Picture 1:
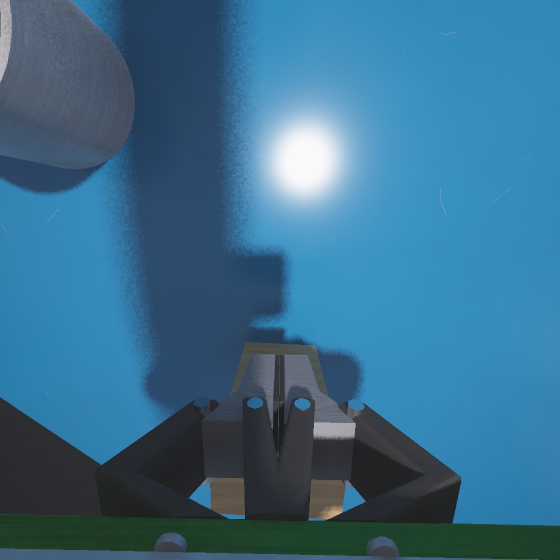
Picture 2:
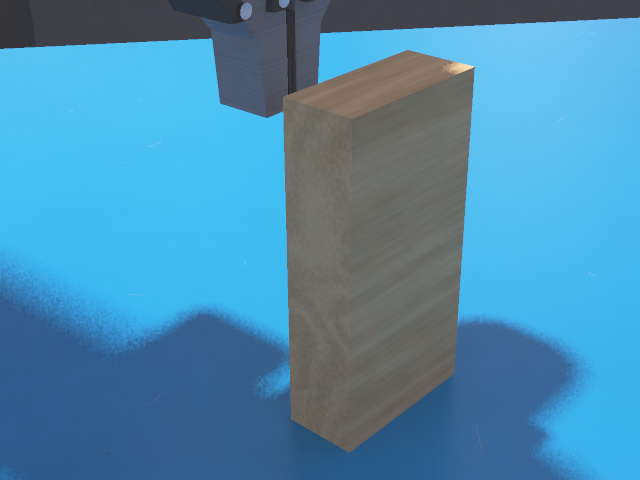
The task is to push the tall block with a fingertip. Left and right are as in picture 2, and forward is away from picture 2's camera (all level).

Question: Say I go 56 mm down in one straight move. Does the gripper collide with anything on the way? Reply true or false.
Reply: false
